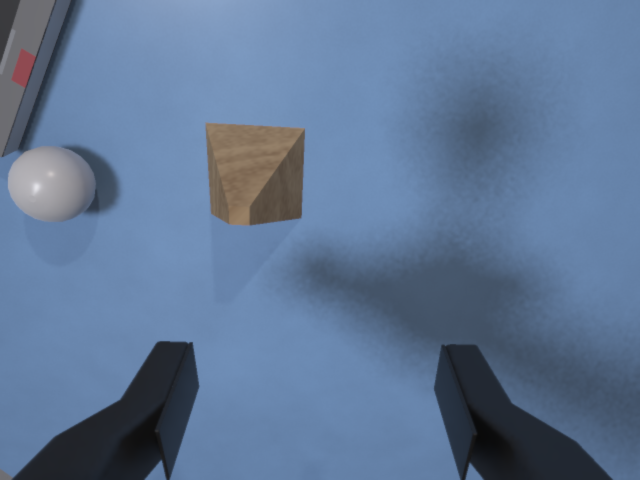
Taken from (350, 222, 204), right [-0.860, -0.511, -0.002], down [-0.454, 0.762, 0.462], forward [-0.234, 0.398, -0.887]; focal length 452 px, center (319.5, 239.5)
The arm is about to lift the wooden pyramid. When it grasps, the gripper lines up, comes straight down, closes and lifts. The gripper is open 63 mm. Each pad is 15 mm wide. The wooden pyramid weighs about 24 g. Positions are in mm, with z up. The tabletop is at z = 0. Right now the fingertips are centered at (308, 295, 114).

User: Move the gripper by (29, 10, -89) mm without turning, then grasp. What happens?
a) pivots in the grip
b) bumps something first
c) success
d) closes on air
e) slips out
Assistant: c

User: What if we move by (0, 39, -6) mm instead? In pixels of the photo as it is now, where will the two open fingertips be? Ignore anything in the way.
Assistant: (150, 431) and (355, 433)

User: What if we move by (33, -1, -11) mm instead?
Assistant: (92, 283) and (330, 286)
